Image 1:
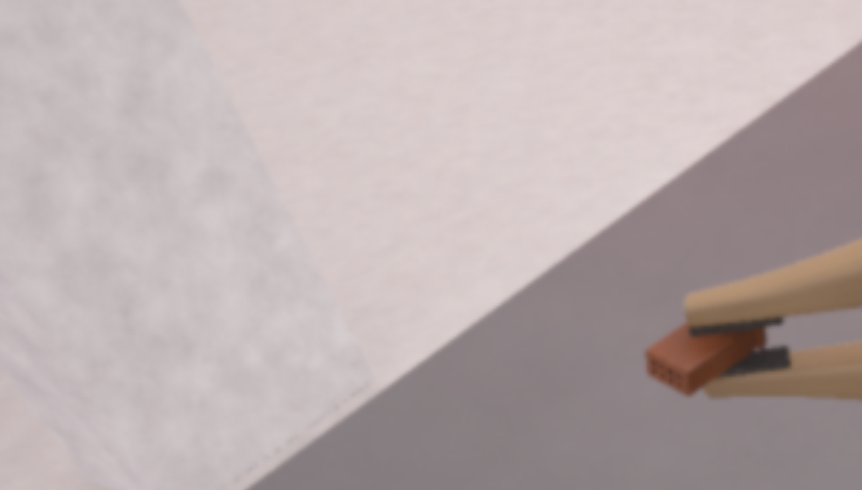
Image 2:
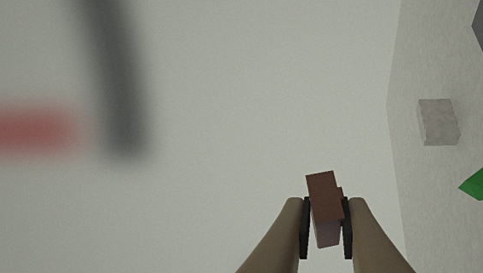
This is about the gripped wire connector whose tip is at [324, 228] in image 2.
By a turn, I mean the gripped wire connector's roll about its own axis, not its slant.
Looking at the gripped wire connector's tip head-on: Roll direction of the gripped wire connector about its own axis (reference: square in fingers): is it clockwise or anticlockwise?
Clockwise
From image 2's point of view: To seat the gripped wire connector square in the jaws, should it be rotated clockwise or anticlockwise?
Clockwise
